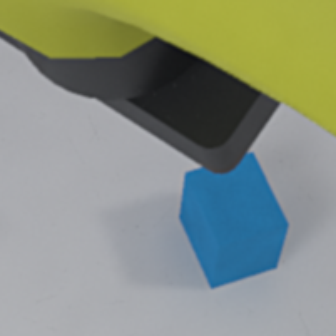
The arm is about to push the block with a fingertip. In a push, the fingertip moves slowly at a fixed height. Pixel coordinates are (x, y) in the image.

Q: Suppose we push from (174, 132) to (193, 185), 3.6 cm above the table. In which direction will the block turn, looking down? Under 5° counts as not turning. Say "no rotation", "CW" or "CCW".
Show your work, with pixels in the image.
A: In the image, it goes mostly down.
The center of mass is at (231, 221). Projected to the push's height, it's at (235, 204).
The push's line passes left of the center of mass.
Pushing down, left of the center of mass, turns it counterclockwise.
Answer: CCW
